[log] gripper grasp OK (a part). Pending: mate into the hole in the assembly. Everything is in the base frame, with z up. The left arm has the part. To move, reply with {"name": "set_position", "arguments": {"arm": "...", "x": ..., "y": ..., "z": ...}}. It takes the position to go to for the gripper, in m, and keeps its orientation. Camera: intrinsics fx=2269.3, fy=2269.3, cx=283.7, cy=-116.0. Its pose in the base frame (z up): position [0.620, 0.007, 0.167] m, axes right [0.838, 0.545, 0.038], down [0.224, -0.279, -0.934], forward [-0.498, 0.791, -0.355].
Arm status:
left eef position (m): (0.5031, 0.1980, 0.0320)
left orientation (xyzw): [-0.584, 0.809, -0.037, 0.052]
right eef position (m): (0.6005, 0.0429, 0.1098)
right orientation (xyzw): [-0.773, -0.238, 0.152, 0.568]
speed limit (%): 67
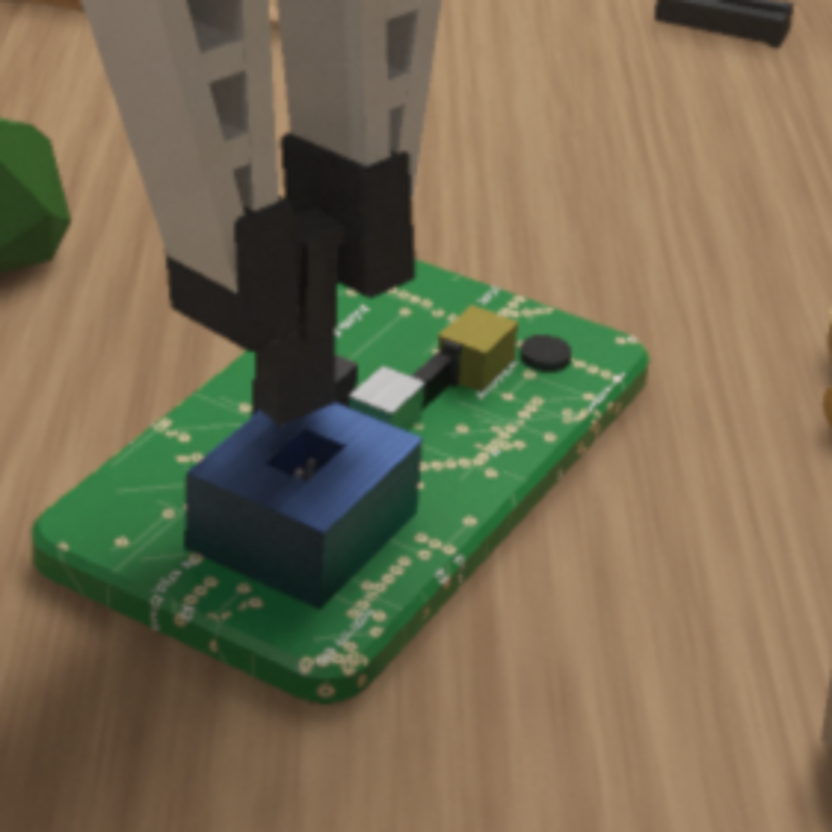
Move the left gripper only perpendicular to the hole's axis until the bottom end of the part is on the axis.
{"name": "set_position", "arguments": {"arm": "left", "x": 0.5079, "y": 0.1931, "z": 0.0320}}
